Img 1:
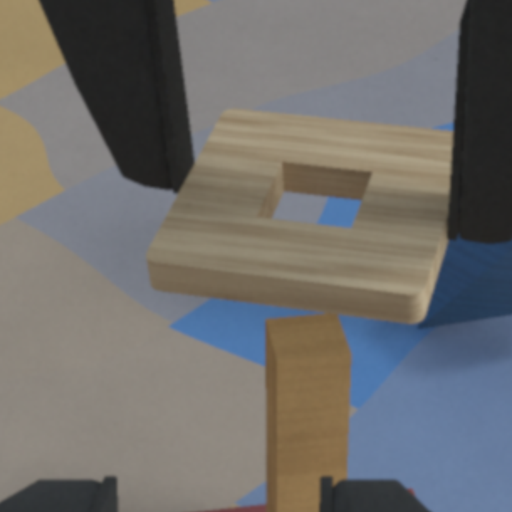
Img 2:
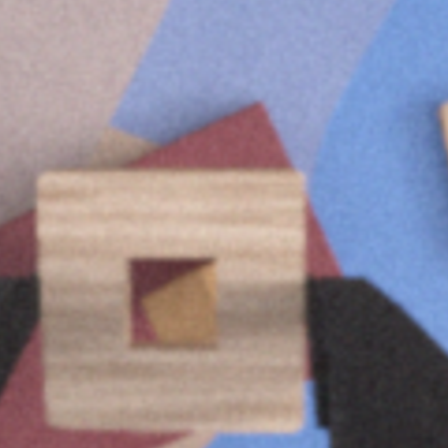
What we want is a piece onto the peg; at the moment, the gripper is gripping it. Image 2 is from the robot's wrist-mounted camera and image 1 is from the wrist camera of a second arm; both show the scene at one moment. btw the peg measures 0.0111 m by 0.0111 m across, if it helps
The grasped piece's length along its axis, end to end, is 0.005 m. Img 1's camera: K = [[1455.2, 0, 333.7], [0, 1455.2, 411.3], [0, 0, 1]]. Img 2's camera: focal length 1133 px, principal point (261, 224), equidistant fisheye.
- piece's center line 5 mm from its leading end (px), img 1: (315, 195)
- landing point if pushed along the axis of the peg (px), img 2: (185, 289)
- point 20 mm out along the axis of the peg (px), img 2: (172, 329)
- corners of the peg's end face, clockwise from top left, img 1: (265, 318), (336, 312), (351, 353), (277, 360)
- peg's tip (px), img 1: (307, 335)
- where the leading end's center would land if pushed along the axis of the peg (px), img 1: (315, 319)
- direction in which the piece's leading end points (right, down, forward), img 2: [0.06, -0.14, 0.99]
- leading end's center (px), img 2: (175, 297)

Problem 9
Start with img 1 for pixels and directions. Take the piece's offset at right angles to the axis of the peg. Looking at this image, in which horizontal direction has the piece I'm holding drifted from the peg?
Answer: To the right.
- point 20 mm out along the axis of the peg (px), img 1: (309, 218)
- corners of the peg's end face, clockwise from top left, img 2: (140, 300), (201, 272), (230, 333), (169, 361)
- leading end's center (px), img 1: (317, 224)
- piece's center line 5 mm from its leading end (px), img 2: (170, 304)

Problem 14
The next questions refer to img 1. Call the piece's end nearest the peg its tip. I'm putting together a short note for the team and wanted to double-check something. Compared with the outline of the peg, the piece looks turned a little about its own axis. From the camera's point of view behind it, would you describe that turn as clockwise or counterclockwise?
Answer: Clockwise

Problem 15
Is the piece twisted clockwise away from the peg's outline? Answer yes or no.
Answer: Yes
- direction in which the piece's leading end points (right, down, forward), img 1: [0.04, 0.72, 0.69]

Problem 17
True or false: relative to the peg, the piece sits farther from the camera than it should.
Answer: True

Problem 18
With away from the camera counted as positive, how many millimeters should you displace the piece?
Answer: -4 mm
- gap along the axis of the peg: 17 mm

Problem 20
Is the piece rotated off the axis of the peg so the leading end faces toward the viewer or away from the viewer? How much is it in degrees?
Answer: away, 7°
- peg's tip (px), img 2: (185, 316)

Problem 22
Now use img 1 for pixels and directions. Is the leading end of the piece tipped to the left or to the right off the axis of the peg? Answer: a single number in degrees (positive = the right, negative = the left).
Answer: 3

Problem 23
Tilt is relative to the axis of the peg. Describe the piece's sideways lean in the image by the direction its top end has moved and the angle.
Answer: Left, 3°
